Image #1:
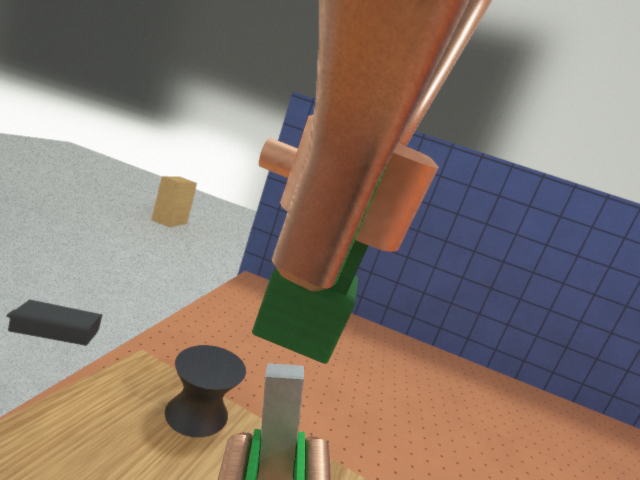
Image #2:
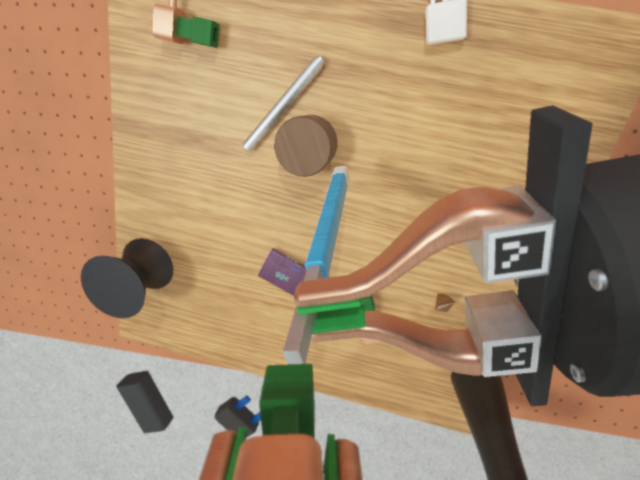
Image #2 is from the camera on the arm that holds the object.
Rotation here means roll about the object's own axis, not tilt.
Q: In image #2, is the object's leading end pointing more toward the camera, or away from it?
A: away

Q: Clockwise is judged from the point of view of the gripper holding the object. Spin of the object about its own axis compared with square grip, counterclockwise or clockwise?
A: counterclockwise
